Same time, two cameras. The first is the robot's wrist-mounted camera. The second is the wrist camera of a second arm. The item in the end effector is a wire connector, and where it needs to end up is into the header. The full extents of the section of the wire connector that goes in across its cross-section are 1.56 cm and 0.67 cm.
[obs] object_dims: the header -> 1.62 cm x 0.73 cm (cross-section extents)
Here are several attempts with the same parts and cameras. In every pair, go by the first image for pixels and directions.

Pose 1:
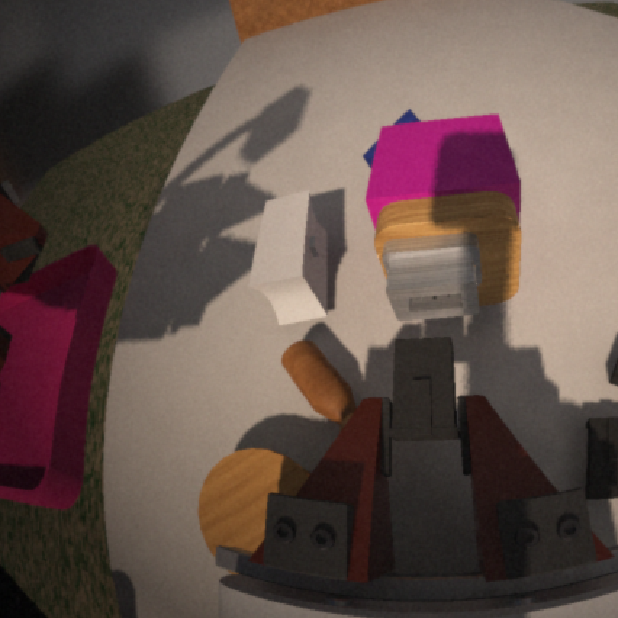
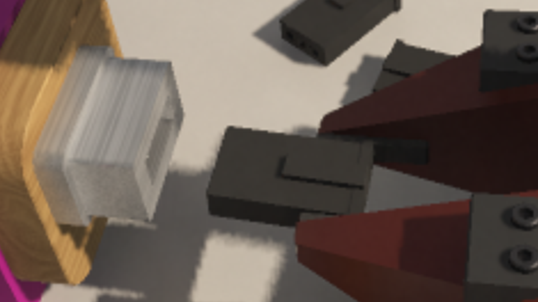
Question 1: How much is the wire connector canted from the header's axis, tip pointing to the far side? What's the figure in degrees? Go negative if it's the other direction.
-3.8
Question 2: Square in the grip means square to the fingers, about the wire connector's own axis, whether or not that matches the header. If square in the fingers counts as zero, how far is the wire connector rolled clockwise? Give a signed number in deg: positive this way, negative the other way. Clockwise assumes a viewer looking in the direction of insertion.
-6.3
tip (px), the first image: (424, 342)
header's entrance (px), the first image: (434, 303)
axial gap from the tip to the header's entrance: 11 mm

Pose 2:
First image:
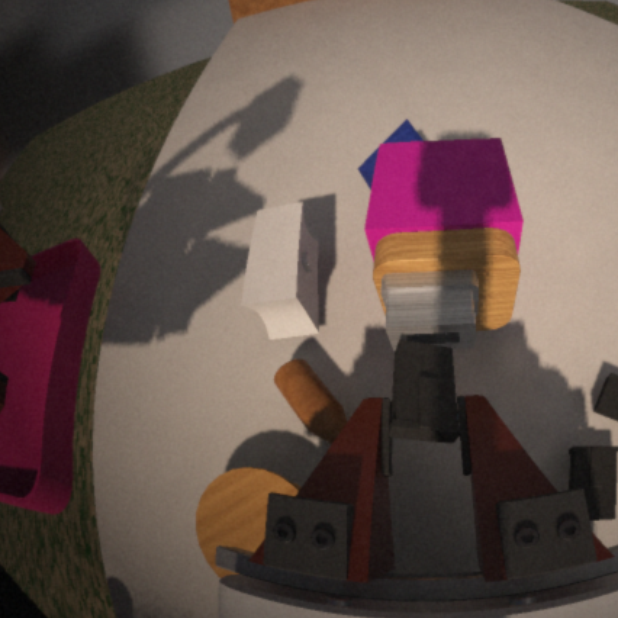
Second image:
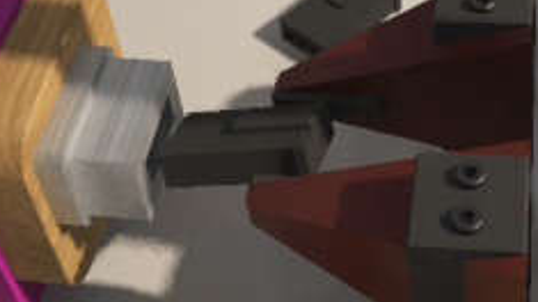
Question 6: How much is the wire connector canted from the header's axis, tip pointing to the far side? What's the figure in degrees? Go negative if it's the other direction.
+11.9
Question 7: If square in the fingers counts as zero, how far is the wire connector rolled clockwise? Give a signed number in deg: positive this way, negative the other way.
+19.3
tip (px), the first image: (423, 349)
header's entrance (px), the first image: (432, 338)
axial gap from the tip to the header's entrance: 4 mm

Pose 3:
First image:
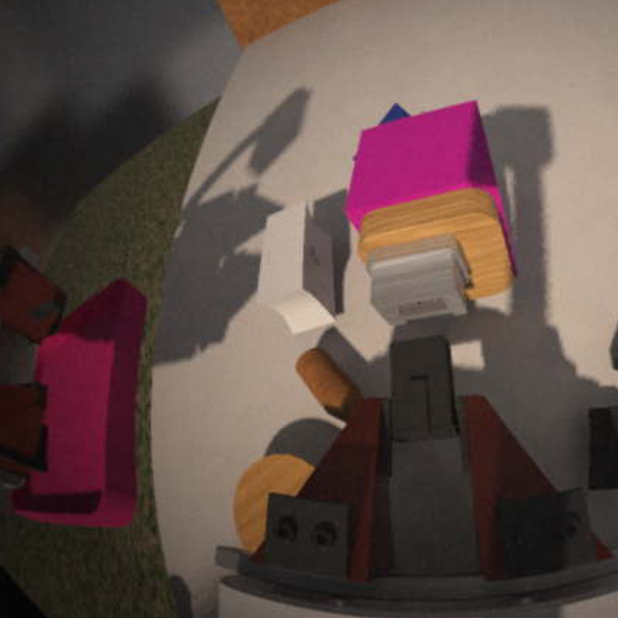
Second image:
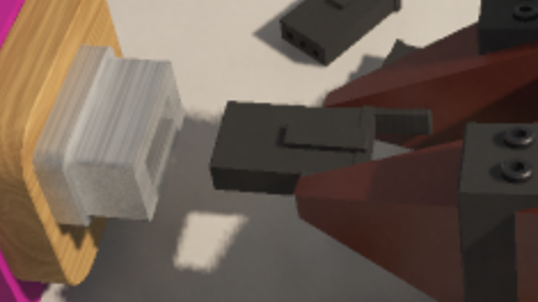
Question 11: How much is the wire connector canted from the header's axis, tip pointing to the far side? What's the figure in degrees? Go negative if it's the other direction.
+0.1
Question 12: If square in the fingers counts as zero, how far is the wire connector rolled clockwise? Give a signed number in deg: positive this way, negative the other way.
-14.0
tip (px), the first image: (420, 342)
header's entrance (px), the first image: (419, 308)
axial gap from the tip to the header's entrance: 12 mm

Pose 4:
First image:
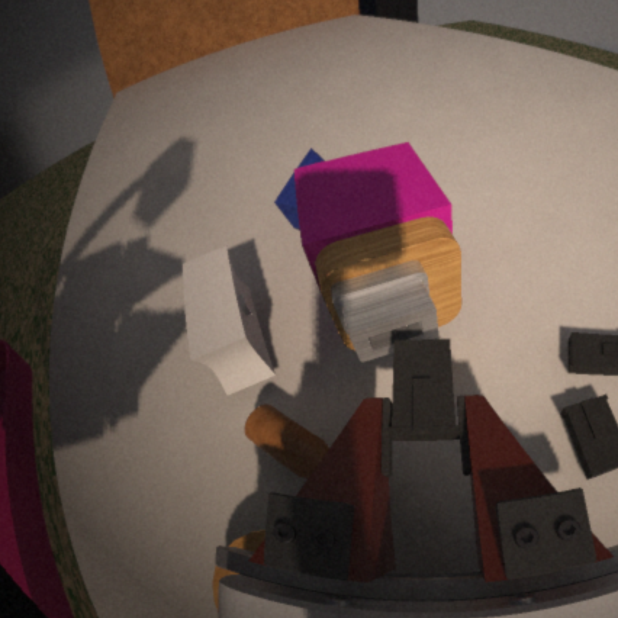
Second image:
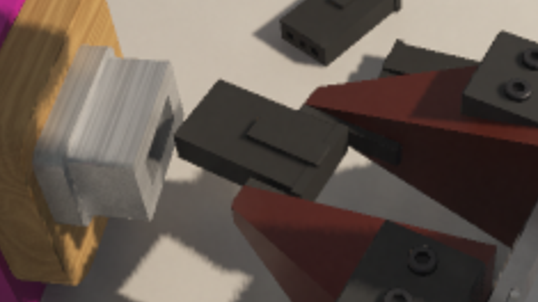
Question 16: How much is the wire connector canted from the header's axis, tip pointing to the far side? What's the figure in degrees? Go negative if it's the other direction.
-0.2
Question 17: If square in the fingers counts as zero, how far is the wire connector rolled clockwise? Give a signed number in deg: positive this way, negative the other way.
0.0
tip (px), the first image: (423, 344)
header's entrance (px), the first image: (396, 336)
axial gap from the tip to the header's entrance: 6 mm

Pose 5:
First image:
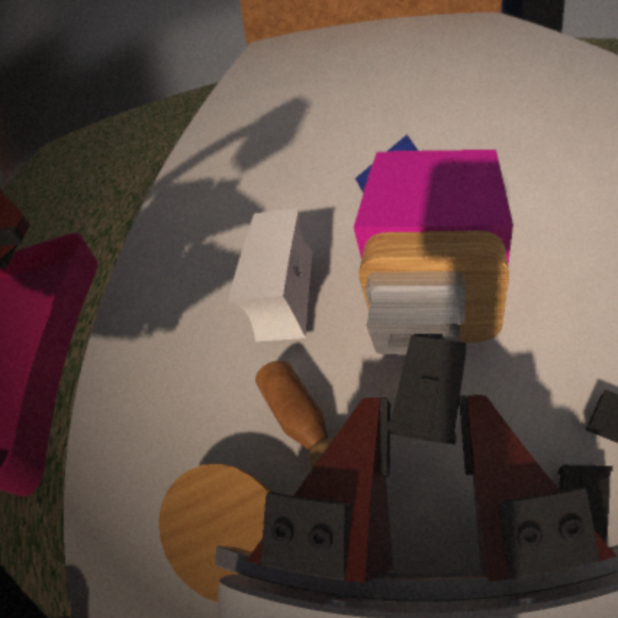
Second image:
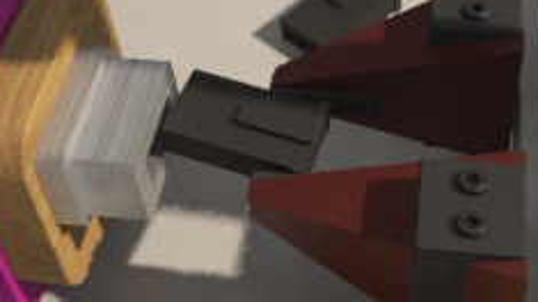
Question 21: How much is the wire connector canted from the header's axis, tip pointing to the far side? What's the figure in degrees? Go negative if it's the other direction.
-7.1
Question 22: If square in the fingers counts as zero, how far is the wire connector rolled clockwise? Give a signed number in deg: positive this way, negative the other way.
-0.7
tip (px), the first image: (439, 343)
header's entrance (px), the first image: (415, 340)
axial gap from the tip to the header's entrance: 2 mm
